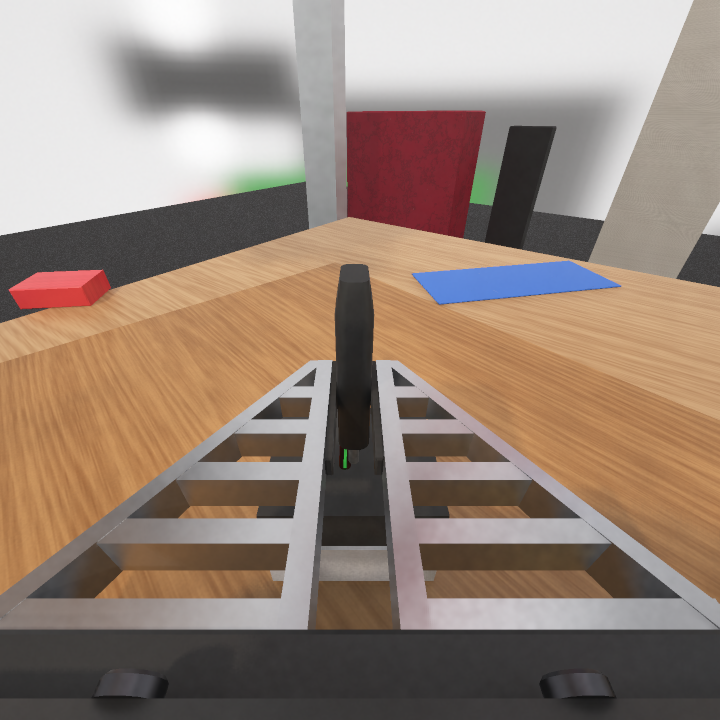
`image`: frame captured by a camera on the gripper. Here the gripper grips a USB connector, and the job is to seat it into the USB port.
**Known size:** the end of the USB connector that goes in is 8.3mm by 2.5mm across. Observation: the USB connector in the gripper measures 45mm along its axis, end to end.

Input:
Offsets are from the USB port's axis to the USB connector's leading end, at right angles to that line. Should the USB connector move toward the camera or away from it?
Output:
away

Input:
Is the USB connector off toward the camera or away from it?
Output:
toward

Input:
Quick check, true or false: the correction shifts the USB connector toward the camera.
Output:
False

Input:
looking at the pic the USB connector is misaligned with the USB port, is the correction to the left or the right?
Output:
to the left

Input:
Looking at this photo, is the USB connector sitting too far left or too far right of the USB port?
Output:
It's sitting too far right.

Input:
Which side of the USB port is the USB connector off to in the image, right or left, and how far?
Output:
Right, 2 mm
